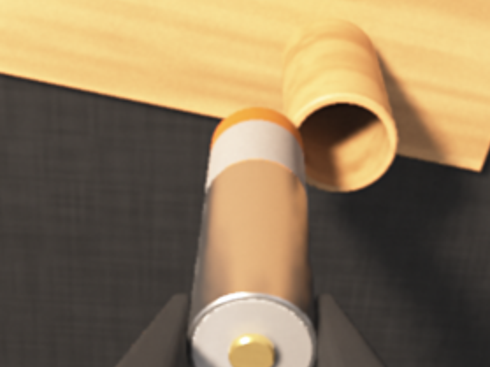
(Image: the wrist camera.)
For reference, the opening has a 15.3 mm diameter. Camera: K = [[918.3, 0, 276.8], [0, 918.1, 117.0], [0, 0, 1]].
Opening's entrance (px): [341, 145]
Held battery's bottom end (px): [257, 147]
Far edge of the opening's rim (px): [343, 186]
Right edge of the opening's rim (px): [389, 141]
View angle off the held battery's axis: 26°
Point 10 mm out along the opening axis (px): [346, 178]

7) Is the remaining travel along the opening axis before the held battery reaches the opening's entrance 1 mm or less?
Yes
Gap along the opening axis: 0.5 mm
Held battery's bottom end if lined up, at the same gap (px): [341, 146]
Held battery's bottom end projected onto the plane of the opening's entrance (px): [257, 146]

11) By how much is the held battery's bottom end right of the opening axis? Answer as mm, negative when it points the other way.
-13.2

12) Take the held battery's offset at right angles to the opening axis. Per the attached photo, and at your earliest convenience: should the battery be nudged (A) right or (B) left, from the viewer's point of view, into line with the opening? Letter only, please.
A

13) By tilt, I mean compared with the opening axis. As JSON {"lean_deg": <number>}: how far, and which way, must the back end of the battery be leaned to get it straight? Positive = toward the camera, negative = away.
{"lean_deg": -4}

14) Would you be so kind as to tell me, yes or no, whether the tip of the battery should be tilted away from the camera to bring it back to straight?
No
